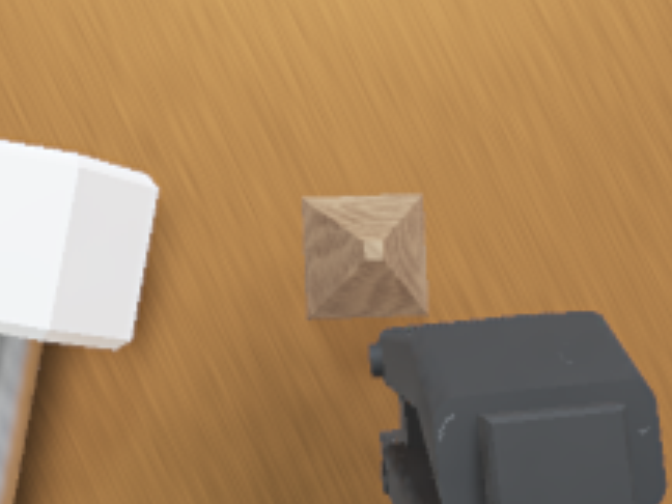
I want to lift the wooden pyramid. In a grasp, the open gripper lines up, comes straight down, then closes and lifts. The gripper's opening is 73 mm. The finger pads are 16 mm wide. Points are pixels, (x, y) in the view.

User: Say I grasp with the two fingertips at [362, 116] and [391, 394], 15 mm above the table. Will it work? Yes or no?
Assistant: Yes
